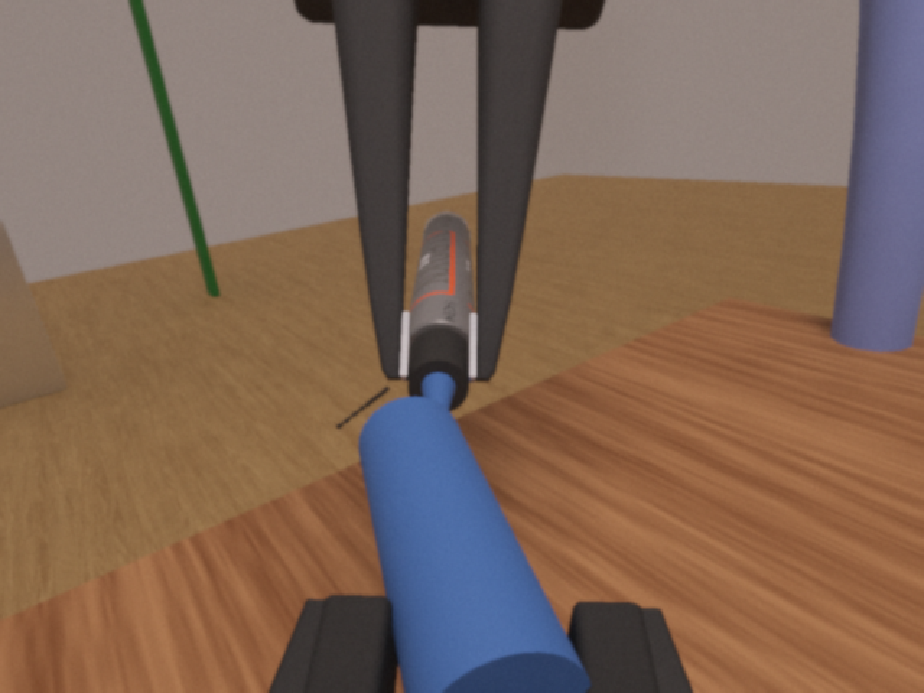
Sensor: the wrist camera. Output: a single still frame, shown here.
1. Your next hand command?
Swing the held part's back end 14° left and 6° away from the camera, pivoting on its leading end. Move the held part 4.7 mm right and 1.3 mm away from the camera. Then push it straight on.

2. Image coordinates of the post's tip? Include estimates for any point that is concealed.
(436, 413)

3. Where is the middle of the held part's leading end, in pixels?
(409, 441)

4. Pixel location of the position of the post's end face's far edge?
(435, 422)

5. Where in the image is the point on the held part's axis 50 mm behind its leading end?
(492, 681)

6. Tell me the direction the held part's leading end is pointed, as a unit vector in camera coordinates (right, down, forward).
[-0.25, -0.36, 0.90]

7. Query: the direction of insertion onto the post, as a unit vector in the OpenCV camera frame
[-0.01, -0.44, 0.90]

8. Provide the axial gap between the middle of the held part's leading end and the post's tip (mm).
12.2 mm

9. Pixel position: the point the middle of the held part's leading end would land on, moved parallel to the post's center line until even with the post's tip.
(413, 405)
